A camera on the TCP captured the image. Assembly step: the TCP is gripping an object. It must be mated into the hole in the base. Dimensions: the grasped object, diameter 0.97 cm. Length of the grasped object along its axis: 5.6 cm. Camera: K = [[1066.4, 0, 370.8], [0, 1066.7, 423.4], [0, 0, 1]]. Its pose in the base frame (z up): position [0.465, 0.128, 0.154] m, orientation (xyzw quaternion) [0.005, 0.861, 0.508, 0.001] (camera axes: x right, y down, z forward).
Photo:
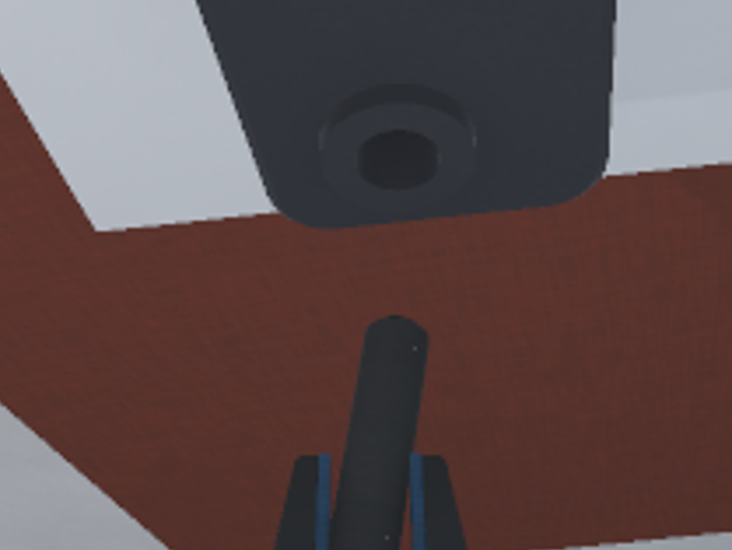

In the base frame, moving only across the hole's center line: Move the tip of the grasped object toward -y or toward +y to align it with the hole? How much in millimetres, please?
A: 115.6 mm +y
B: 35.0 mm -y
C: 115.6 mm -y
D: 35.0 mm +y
B

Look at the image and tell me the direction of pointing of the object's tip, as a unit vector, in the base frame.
[-0.15, 0.00, -0.99]

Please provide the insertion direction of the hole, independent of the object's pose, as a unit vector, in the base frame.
[0.00, 0.00, -1.00]

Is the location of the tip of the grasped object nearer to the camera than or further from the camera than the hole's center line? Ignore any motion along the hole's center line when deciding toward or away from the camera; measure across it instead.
further
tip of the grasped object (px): (398, 328)
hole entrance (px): (398, 161)
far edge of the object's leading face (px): (399, 340)
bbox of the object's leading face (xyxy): [377, 315, 420, 340]
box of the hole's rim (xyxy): [355, 130, 441, 190]
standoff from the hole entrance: 0.6 mm
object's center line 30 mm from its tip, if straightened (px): (402, 512)
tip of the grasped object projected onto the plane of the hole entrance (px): (398, 324)
